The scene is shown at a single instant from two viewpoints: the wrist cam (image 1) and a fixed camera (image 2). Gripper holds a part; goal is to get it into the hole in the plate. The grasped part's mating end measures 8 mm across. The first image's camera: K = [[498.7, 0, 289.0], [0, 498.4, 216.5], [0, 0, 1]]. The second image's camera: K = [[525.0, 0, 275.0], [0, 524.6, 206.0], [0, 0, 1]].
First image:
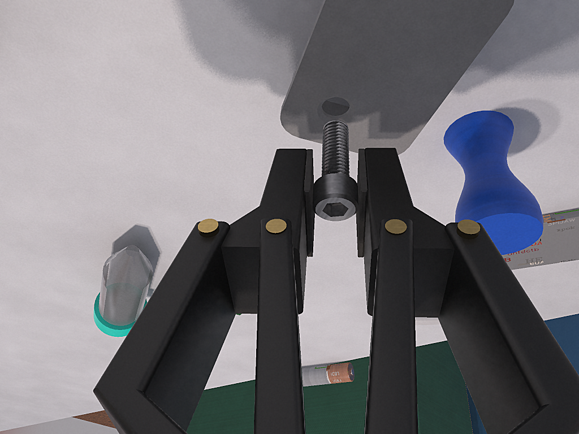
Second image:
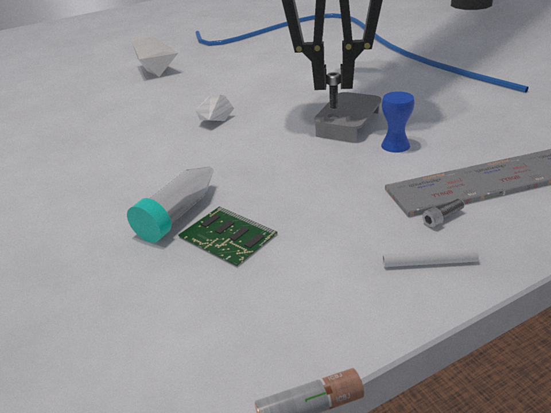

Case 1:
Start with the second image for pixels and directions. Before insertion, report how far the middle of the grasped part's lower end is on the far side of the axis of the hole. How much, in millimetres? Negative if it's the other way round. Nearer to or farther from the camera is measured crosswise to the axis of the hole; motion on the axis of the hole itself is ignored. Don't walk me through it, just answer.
+0.3
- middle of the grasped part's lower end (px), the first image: (335, 128)
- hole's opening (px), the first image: (335, 110)
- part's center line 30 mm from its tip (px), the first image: (335, 207)
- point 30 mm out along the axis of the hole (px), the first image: (335, 184)
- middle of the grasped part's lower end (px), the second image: (333, 107)
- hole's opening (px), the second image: (334, 116)
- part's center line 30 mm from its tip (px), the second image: (333, 75)
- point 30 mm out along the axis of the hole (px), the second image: (333, 84)
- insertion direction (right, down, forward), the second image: [0.08, 0.82, 0.57]
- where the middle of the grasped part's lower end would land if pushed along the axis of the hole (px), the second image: (334, 115)
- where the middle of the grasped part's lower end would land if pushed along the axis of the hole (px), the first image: (335, 110)
